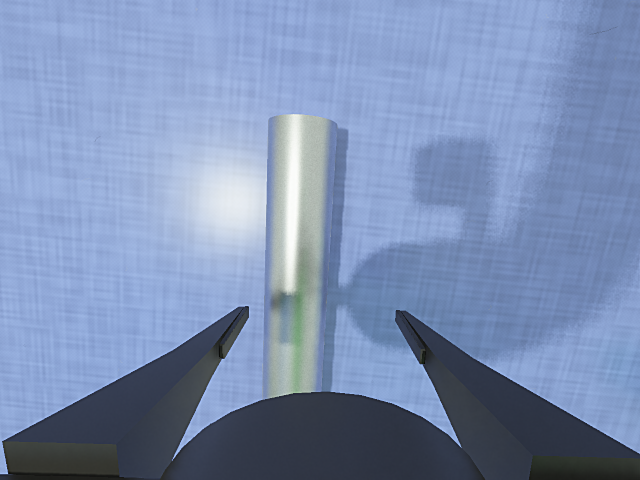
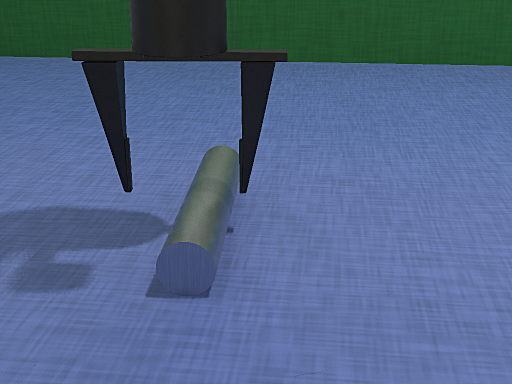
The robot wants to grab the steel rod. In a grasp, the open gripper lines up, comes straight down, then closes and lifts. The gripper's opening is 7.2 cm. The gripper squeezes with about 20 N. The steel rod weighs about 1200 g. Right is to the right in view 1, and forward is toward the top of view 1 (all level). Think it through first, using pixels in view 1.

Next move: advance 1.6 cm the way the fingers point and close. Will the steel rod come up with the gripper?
Open fingertips: (256, 299) and (387, 302)
Their height above the table: 1.2 cm
Way in: clear.
The fingers overlap it by 2.1 cm from their tips.
Width at the pads: 3.2 cm
Once gripped, the pads press on it head-on.
Weight: about 1200 g
Center of mass: (295, 304), 0.1 cm horizontally from the middle of where it's gripped
The pads can hold that.
Answer: Yes
